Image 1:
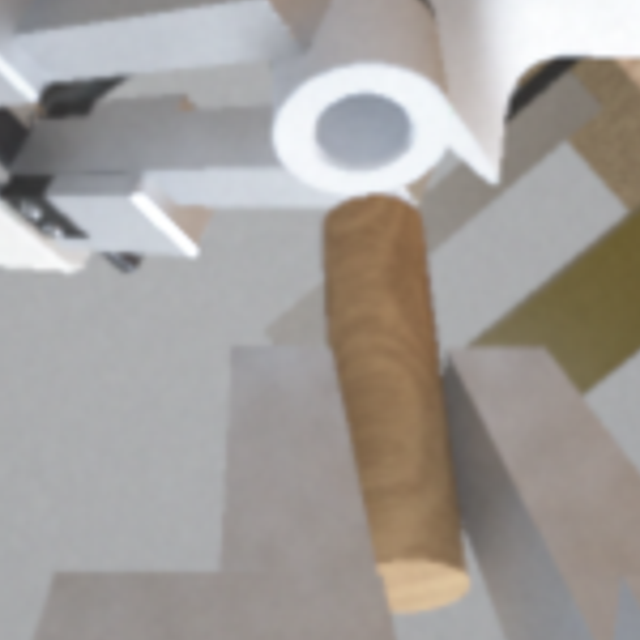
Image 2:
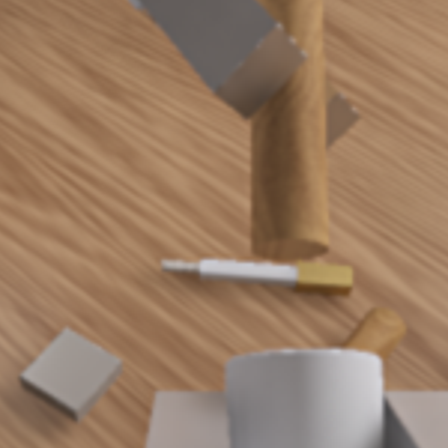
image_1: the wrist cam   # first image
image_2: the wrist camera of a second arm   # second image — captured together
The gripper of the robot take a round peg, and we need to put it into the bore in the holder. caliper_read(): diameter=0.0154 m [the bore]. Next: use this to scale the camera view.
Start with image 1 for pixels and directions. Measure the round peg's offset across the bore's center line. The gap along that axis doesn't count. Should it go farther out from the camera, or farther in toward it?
Farther out from the camera, 1.9 mm.
